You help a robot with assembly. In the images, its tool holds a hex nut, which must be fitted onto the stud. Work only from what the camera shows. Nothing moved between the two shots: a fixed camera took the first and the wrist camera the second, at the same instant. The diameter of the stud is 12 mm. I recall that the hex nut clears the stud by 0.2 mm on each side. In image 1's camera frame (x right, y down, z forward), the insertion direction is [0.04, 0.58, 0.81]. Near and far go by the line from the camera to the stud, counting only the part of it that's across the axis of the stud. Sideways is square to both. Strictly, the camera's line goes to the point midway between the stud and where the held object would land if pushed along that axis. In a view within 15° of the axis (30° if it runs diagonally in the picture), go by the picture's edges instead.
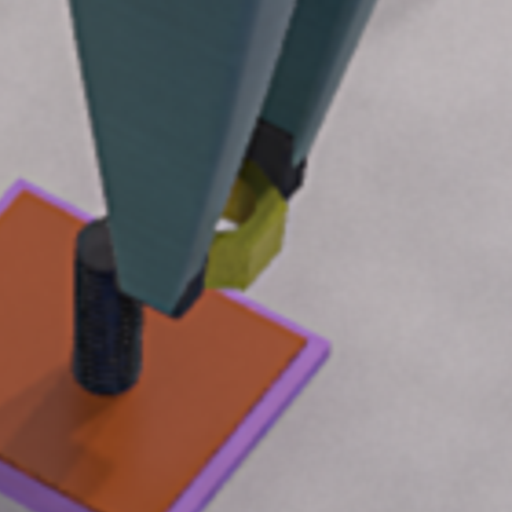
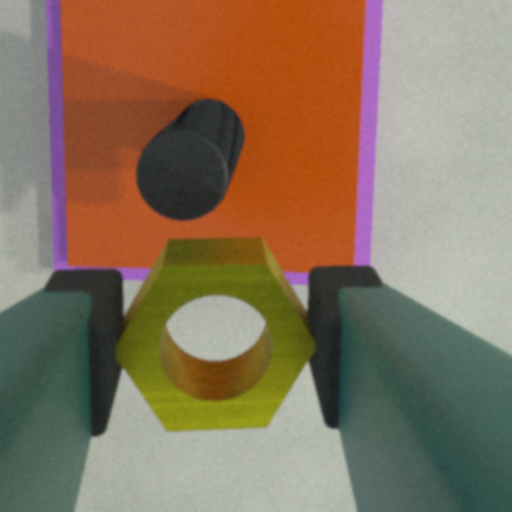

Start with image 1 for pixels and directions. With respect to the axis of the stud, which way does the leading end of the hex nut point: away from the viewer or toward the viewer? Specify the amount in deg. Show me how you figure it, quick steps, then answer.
If it were straight, the hex nut would be seen about 39° from end-on
It's seen about 44° from end-on
Its back end leans 44 - 39 = 5° away from the viewer, so its leading end points toward the viewer
=> 5 deg toward
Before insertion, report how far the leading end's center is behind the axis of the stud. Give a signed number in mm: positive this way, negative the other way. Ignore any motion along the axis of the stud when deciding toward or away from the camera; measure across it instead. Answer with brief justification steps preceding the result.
Image 1: leading end at [211, 246], stud at [110, 242]
Image 2: leading end at [216, 313], stud at [181, 176]
Let g be the gap along the axis, d the offset away from image 1's camera, and s the offset to the right in image 1
s ≈ 16.0 mm
In image 1 it looks -0.1 mm out along the axis: 0.63 g + 0.78 d - 0.01 s = -0.1
In image 2 it looks 11.6 mm out along the axis: 0.25 g - 0.87 d + 0.43 s = 11.6
Solving: g = 5.0 mm, d = -4.0 mm
=> -4.0
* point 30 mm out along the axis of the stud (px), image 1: [115, 119]
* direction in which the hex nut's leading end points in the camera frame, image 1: [-0.02, 0.64, 0.77]
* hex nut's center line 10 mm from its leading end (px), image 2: [216, 348]
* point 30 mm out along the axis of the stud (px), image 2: [133, 250]
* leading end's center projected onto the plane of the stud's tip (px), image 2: [220, 298]
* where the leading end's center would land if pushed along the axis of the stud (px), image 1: [210, 266]
